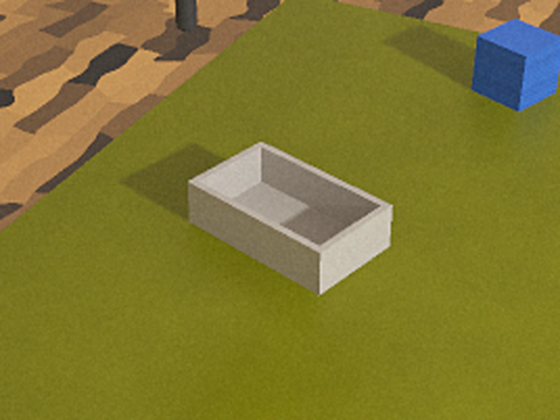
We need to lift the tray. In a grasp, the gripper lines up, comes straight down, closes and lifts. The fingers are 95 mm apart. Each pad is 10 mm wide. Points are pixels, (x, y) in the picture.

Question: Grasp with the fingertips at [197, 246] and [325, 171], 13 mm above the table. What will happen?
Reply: It's held firmly, and lifts cleanly.
